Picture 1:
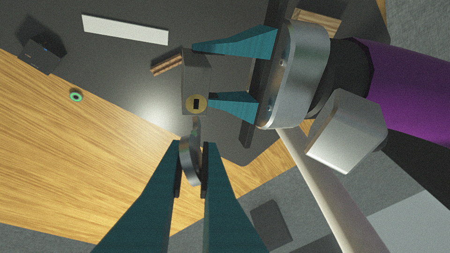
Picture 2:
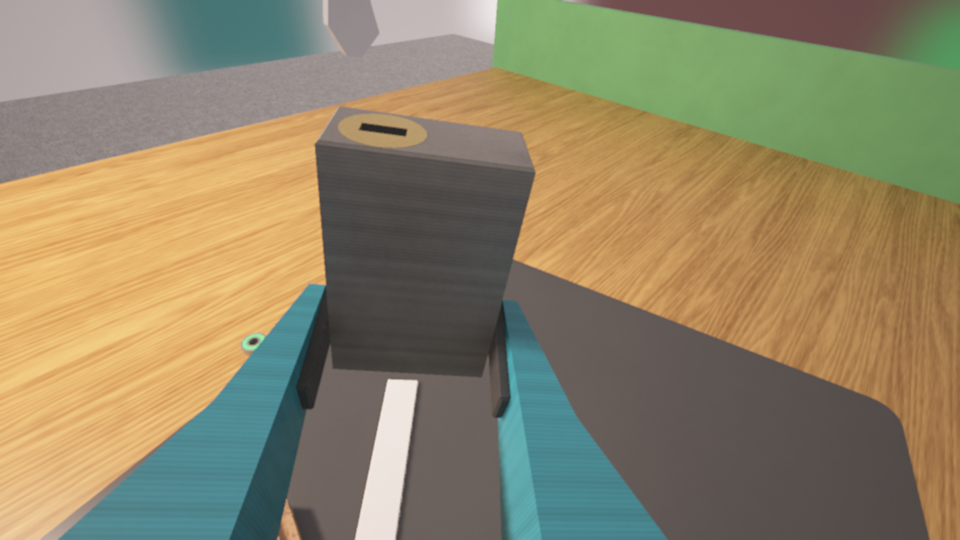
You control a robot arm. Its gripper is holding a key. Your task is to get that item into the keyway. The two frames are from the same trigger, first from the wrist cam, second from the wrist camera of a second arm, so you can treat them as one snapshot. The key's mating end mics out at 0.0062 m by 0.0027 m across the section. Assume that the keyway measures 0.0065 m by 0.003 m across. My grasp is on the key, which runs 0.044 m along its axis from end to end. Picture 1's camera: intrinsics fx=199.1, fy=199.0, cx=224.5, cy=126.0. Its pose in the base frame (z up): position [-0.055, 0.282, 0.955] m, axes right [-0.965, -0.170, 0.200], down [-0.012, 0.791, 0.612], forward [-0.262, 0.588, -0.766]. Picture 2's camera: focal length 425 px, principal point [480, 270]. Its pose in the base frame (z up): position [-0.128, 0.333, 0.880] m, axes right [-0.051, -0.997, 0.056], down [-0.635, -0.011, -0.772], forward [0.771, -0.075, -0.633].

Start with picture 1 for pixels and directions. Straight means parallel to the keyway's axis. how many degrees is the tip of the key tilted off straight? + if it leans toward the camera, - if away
-2°

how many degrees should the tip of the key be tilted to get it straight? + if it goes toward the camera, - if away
+2°

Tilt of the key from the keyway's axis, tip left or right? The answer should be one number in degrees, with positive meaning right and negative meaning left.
7

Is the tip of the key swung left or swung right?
It's swung right.

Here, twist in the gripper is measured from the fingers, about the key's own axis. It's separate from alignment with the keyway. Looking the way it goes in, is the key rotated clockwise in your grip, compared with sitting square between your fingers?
No

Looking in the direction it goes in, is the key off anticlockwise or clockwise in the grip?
anticlockwise

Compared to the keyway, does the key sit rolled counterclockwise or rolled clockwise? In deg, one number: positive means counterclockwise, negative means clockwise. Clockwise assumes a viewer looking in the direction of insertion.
24

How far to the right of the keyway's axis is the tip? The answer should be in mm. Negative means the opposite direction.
-1.1

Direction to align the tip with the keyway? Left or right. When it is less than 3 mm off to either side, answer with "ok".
ok

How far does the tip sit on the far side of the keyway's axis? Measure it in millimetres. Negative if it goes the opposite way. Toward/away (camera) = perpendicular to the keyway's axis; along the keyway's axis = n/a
4.1

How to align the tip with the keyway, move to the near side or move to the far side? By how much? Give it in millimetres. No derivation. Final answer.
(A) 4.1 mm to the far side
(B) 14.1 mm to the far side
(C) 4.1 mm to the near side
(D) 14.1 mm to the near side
C

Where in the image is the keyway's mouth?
[196, 104]

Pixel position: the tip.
[196, 118]

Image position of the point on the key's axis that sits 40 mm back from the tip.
[192, 169]

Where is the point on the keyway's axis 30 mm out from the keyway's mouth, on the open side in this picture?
[201, 133]

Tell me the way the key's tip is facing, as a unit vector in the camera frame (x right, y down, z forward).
[-0.08, -0.51, 0.86]

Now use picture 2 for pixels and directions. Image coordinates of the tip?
[351, 55]

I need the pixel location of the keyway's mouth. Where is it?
[383, 129]

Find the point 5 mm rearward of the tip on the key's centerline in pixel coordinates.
[352, 9]

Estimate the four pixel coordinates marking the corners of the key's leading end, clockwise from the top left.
[341, 52], [356, 54], [362, 57], [346, 55]

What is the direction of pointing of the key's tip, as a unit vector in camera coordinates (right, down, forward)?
[-0.17, 0.85, 0.51]

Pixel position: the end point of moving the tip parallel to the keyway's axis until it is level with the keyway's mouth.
[353, 125]

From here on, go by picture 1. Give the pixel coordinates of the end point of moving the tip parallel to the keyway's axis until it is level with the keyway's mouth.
[195, 110]

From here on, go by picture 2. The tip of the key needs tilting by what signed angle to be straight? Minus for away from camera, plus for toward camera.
-7°

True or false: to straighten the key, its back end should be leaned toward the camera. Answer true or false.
true
